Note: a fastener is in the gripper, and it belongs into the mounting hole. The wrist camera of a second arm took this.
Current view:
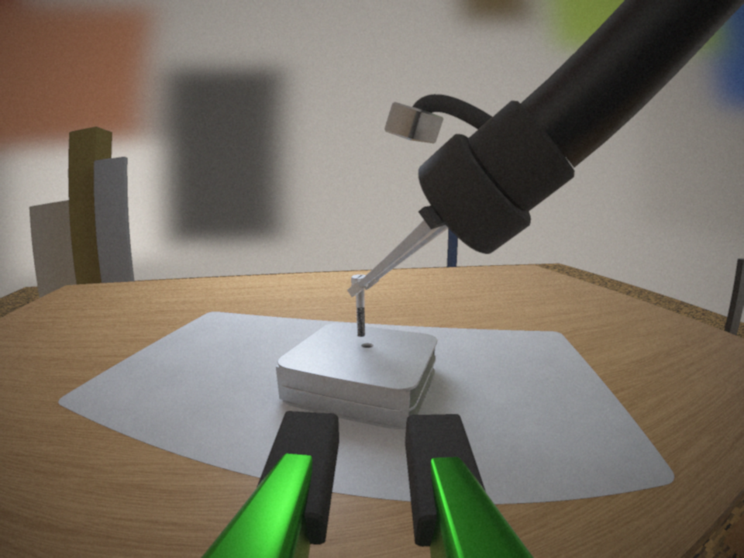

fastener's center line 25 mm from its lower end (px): (360, 310)
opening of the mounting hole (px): (367, 345)
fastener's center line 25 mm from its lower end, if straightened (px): (361, 309)
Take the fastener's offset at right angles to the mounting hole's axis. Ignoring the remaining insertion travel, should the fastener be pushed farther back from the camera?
No.
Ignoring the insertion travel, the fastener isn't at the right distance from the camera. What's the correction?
Bring it closer to the camera.
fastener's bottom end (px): (361, 335)
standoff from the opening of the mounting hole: 6.3 mm
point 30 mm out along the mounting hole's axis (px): (367, 314)
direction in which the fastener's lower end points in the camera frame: [0.01, 0.97, 0.26]
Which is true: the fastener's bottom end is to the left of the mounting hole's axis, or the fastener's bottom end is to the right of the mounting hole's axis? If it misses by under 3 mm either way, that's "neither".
left
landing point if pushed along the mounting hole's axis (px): (361, 341)
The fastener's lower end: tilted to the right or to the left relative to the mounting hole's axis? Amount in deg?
right, 1°
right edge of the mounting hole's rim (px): (372, 345)
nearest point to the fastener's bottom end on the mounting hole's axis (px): (367, 339)
